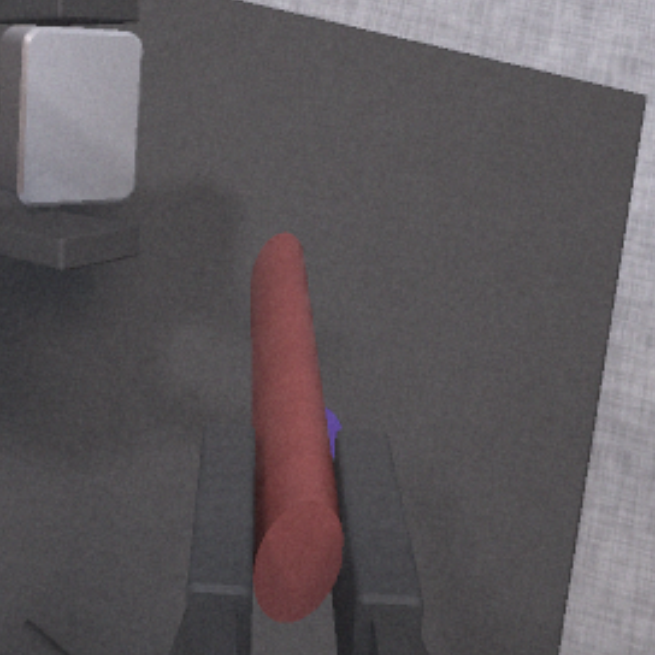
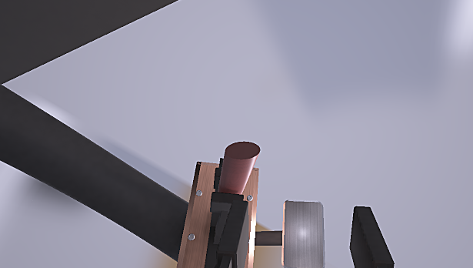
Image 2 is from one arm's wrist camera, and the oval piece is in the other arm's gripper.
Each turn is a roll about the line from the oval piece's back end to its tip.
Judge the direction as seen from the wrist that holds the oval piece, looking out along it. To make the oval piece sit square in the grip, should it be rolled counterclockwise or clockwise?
counterclockwise
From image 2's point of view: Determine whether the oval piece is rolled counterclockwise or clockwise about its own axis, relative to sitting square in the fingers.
counterclockwise
